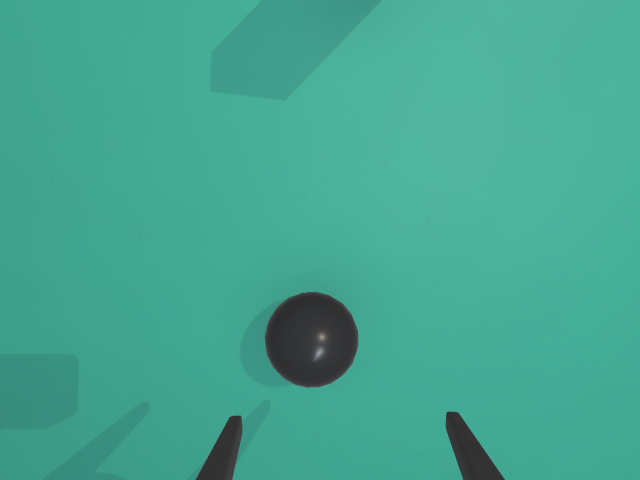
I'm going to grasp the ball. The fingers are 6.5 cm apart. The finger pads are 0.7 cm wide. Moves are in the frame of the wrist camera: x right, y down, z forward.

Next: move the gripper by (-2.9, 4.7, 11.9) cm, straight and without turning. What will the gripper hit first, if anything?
Nothing

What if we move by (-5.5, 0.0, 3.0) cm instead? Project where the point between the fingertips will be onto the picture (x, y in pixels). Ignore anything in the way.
(193, 392)

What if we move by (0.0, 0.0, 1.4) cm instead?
(341, 406)

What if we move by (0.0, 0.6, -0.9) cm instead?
(345, 452)
